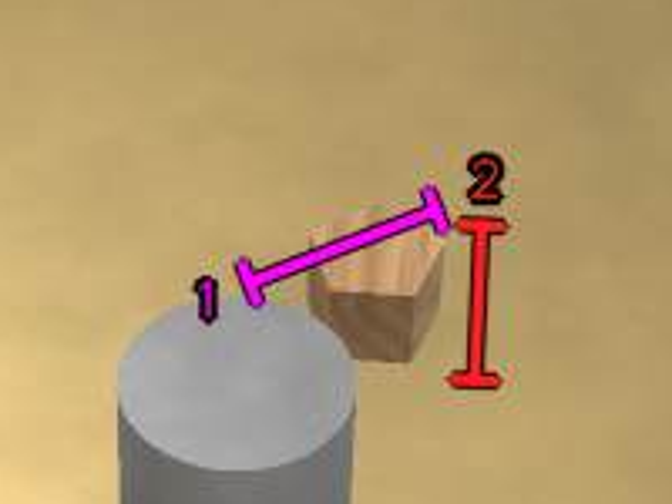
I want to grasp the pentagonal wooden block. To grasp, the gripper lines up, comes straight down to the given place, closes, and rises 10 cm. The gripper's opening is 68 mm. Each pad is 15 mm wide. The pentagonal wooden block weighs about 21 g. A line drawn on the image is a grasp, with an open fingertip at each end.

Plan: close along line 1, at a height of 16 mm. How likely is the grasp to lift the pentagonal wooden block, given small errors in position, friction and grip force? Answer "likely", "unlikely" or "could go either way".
likely
